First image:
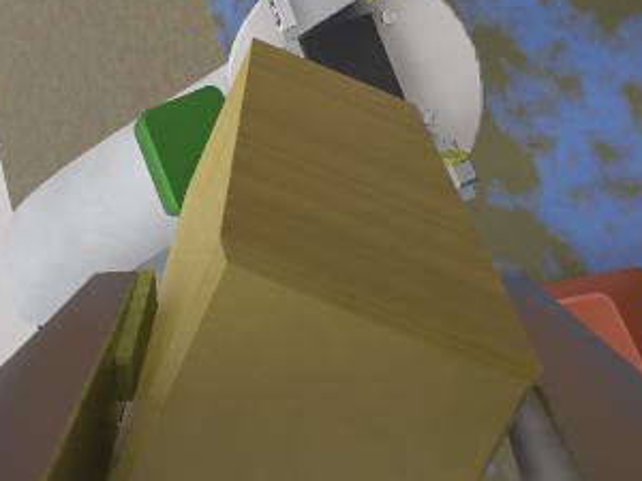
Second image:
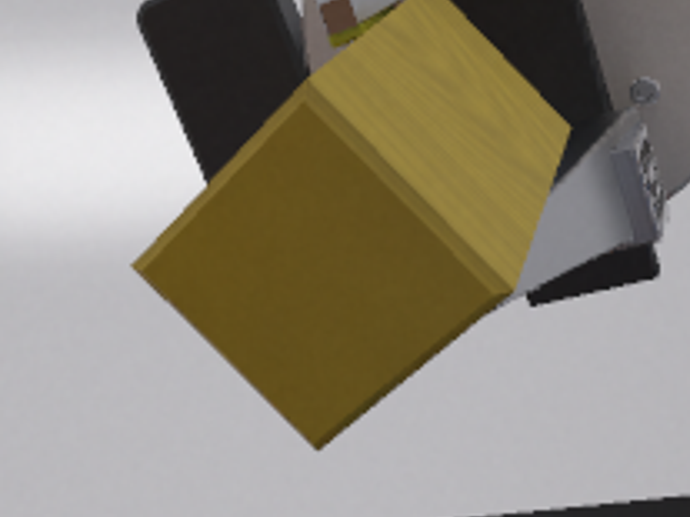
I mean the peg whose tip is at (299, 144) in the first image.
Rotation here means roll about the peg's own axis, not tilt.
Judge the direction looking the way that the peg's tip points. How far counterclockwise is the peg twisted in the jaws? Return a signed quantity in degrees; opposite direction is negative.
-25.3
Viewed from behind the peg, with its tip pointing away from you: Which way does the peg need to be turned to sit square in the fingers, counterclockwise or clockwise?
counterclockwise
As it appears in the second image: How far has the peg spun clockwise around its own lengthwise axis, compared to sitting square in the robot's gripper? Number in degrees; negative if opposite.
-25.3
